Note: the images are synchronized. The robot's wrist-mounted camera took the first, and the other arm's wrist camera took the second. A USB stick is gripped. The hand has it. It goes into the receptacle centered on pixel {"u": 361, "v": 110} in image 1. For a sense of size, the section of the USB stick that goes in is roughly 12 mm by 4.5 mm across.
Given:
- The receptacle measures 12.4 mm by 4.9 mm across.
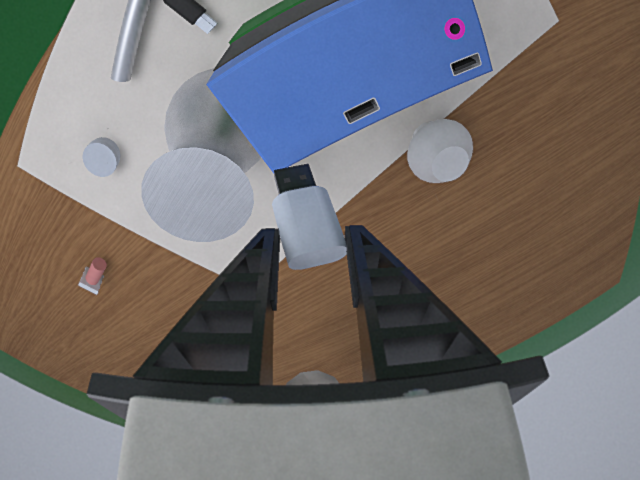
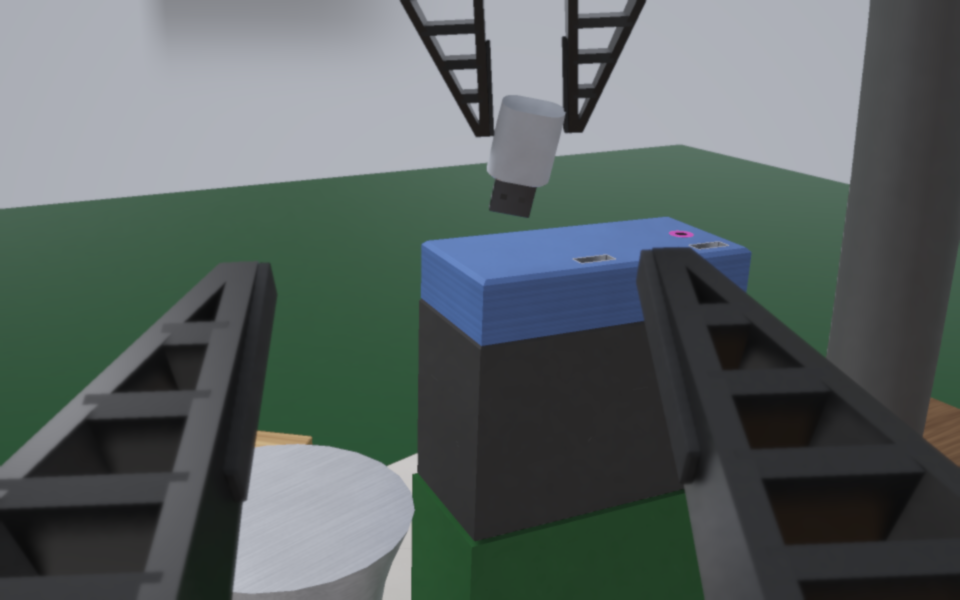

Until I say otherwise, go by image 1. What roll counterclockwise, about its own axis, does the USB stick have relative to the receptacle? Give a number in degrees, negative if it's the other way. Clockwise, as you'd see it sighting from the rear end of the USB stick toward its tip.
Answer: -27
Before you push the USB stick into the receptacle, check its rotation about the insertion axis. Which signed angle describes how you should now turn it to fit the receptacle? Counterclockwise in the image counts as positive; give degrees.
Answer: +27°
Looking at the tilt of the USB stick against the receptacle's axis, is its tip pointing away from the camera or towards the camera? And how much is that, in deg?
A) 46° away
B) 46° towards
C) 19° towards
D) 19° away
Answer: C
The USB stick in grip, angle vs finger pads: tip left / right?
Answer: Left
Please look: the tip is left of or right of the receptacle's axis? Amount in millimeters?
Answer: Left, 30.0 mm
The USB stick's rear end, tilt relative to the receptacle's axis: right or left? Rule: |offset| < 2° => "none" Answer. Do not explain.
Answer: Right
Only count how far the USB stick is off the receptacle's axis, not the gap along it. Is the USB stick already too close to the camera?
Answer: No
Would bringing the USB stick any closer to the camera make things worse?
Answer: No
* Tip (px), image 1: (291, 170)
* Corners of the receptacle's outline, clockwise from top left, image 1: (343, 112), (374, 98), (379, 108), (349, 123)
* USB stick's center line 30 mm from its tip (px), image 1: (314, 246)
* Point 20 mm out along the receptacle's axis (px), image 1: (375, 133)
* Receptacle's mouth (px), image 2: (594, 259)
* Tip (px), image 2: (509, 211)
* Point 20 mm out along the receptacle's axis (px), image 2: (598, 196)
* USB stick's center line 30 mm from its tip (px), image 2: (530, 119)
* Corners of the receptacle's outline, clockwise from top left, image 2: (573, 258), (606, 254), (615, 259), (581, 263)
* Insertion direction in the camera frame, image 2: [-0.03, 0.94, 0.33]
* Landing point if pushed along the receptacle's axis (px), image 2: (506, 268)
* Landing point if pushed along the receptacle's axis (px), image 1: (289, 146)
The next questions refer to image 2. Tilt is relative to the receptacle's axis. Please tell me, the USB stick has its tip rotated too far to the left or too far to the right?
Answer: Too far to the left.
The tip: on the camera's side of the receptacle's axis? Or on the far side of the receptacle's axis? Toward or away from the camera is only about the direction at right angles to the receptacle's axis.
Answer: Camera's side
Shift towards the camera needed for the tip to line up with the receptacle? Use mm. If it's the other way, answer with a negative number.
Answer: -15.1
